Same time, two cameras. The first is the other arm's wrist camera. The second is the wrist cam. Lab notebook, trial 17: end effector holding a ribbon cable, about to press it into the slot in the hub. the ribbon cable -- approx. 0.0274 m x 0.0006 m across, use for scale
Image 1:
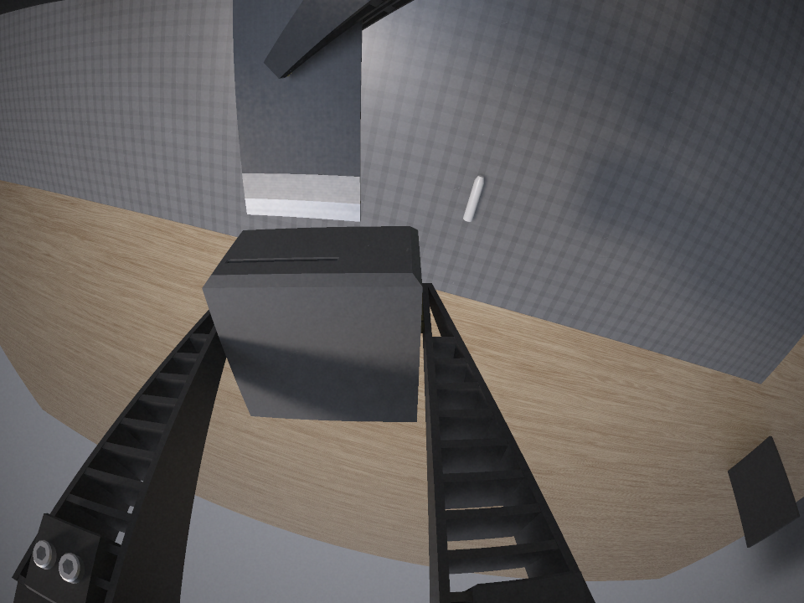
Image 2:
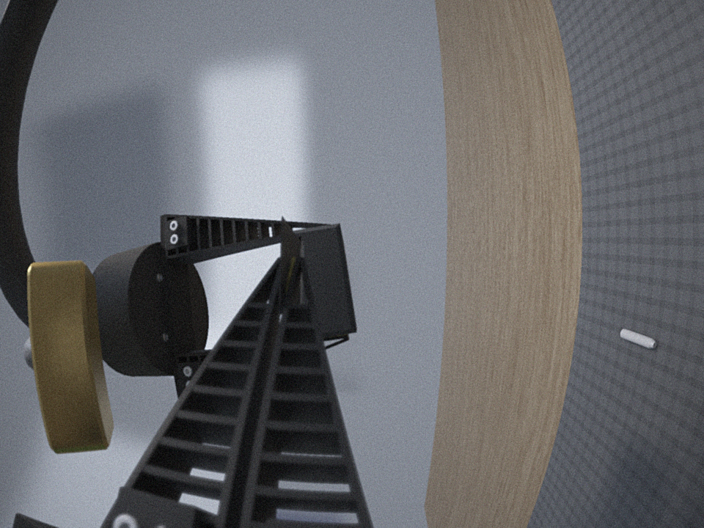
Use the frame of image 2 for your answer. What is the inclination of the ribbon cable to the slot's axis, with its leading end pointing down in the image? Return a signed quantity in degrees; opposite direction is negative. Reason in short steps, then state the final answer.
Leading end at (302, 278)
50 mm back along its center line: (282, 265)
If it were straight, that would be at (274, 260)
The difference has a component of 5.6 px down in the image
At about 3.51 px/mm, that's 5.6 / 3.51 = 1.6 mm
Its tail end leans asin(1.6 / 50) = 2° that way, so its leading end points up in the image
So: -2

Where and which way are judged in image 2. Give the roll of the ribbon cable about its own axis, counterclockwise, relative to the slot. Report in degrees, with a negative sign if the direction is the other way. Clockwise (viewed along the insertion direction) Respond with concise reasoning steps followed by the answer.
Across its leading end, its midline runs from (302, 309) to (303, 247)
Matched to the slot, that would run from (307, 308) to (298, 247)
So it's rolled about 9° clockwise
So: -9

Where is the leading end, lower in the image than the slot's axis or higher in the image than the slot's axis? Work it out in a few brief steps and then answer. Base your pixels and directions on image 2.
Leading end at (302, 278), slot at (303, 266)
Gap along the axis ≈ 10.8 mm
Pushed straight in, it lands at (306, 280)
Its miss has a component of 14.1 px down in the image
Scale that way ≈ 2.18 px/mm
Offset = 14.1 / 2.18 = 6.5 mm
So: Lower

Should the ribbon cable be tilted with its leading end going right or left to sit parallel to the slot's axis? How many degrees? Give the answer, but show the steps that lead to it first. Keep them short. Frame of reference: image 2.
Leading end at (302, 278)
50 mm back along its center line: (282, 265)
If it were straight, that would be at (274, 260)
The difference has a component of 7.3 px right
At about 3.43 px/mm, that's 7.3 / 3.43 = 2.1 mm
Its tail end leans asin(2.1 / 50) = 2° that way, so its leading end points left
So: 2 degrees right

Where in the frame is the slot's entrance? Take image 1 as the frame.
(279, 259)

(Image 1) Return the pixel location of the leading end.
(301, 216)

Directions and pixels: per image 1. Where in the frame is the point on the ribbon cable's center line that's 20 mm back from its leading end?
(295, 127)

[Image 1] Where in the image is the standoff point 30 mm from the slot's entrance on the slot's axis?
(260, 135)

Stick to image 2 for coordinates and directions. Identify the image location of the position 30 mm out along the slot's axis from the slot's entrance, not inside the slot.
(291, 255)

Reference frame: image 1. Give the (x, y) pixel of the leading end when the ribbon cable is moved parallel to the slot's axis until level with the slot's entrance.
(306, 258)
